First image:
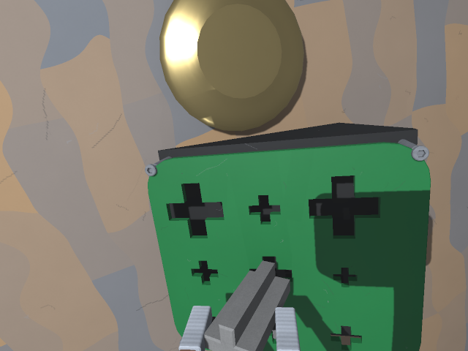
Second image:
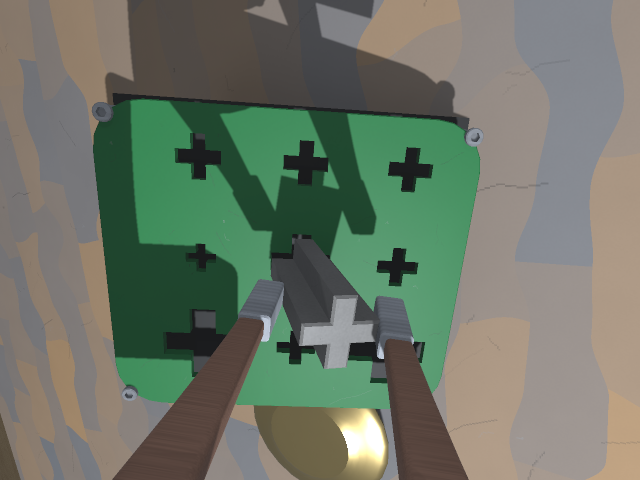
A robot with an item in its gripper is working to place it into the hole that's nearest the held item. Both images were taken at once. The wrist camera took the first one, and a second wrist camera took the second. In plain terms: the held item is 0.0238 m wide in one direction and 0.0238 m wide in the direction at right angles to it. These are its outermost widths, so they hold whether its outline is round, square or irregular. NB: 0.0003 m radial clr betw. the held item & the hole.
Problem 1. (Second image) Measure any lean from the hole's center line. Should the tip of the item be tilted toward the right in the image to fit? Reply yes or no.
yes
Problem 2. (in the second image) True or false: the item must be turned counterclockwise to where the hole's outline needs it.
True
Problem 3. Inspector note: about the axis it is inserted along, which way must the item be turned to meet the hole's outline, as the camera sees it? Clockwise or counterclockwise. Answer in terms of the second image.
counterclockwise
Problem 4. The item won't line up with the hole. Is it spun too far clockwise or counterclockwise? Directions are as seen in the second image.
It's spun 3° too far clockwise.
